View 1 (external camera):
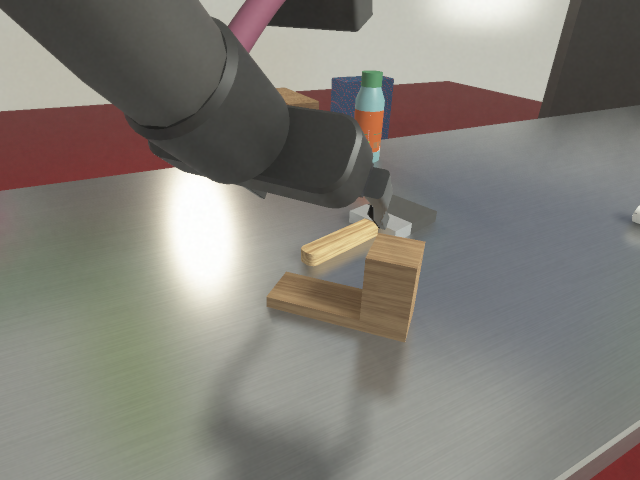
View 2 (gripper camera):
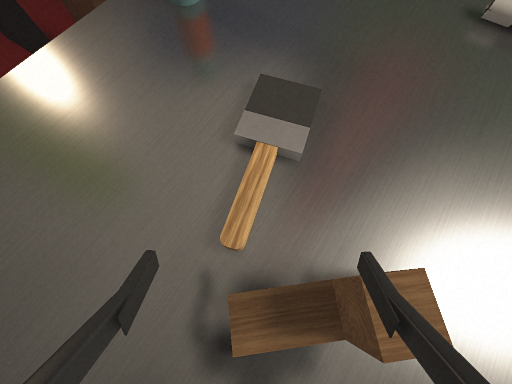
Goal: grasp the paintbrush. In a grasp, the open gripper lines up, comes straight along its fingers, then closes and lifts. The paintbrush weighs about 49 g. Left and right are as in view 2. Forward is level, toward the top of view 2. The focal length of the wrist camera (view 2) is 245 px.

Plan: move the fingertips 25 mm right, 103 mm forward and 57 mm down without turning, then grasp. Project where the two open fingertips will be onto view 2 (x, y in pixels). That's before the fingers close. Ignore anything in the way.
(230, 140) and (344, 140)

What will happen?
It's held firmly, and lifts cleanly.
